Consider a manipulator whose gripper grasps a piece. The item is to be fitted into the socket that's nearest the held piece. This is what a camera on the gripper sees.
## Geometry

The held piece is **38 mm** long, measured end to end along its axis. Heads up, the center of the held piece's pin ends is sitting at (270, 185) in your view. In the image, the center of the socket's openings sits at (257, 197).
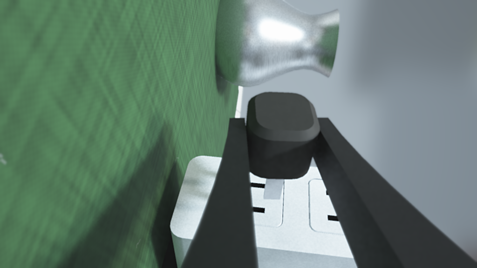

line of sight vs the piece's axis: 41°
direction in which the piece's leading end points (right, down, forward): [-0.06, 0.74, 0.67]
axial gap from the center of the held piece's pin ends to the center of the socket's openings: 10 mm
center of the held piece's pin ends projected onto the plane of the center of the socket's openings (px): (268, 201)
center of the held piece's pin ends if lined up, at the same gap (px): (258, 181)
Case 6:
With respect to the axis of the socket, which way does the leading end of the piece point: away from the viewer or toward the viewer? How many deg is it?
0°
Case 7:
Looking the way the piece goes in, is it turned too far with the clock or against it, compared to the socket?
Against it
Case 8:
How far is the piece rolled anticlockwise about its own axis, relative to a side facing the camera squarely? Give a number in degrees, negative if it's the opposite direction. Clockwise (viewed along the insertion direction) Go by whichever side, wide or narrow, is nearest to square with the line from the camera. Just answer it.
+12
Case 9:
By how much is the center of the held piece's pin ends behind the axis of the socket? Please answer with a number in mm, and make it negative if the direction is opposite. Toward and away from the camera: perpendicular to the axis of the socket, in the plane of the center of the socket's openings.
-2
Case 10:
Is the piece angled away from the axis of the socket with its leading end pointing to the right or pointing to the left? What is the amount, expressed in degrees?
2° left
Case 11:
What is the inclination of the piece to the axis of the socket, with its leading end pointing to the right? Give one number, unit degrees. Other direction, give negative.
-2
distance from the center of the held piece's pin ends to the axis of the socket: 5 mm
